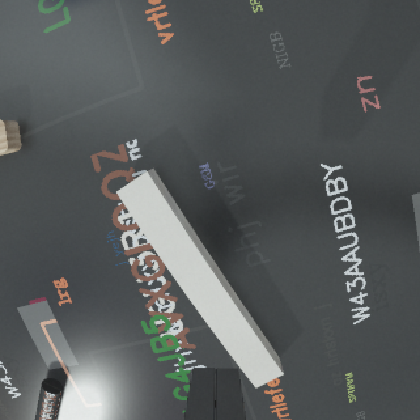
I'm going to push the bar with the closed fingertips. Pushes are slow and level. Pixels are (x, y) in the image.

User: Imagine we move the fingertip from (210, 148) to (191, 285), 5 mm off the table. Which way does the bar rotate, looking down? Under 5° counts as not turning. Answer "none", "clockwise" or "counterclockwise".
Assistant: counterclockwise
